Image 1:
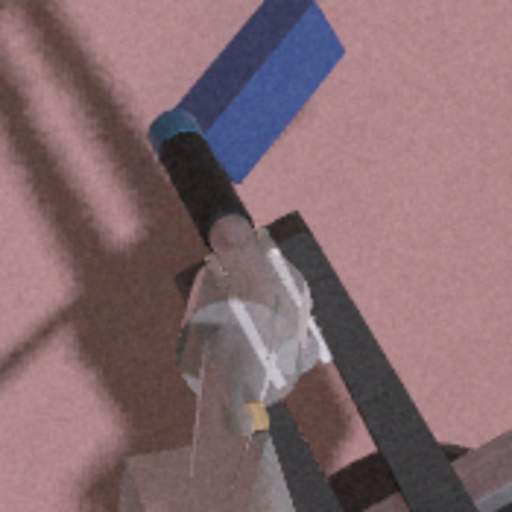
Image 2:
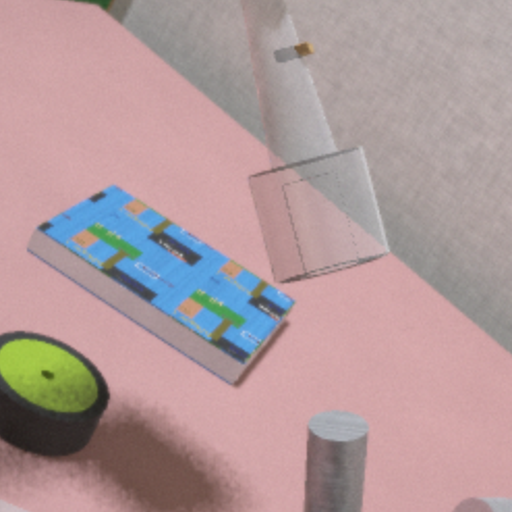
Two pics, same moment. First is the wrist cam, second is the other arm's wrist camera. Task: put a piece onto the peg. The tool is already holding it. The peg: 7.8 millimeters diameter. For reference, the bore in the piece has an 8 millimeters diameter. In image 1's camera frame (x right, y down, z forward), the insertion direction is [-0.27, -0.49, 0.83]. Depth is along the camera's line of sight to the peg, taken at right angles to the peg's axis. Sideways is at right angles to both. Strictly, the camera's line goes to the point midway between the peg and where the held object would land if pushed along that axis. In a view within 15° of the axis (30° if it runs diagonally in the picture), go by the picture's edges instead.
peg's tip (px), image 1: (297, 355)
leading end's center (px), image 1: (251, 300)
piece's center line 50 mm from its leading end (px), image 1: (206, 505)
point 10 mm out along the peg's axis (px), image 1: (319, 394)
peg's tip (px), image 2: (338, 425)
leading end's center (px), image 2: (332, 268)
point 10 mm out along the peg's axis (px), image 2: (343, 355)
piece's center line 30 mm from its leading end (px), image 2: (279, 67)
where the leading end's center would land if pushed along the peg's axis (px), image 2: (328, 339)
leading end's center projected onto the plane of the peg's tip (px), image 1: (227, 256)
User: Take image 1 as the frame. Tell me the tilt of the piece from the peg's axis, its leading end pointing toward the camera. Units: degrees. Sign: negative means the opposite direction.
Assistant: -18
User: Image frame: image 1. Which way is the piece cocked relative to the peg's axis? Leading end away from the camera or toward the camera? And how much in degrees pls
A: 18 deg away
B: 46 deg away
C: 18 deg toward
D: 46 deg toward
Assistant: A
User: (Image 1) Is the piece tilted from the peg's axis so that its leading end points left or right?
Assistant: right
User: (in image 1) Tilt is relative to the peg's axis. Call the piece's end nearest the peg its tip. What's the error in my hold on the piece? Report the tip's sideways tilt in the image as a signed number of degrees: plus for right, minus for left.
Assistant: 18°
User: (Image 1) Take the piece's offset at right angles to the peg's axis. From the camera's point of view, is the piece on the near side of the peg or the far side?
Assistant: The near side.
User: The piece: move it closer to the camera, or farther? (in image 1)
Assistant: Farther
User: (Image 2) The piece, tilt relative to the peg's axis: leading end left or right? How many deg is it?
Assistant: right, 18 deg
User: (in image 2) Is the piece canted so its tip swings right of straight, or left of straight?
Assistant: Right
